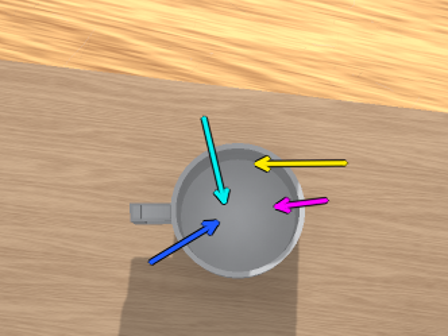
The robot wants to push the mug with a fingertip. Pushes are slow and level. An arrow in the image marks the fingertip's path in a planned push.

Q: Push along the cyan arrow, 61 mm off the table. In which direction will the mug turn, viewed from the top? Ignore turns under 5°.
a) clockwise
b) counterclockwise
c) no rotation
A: c
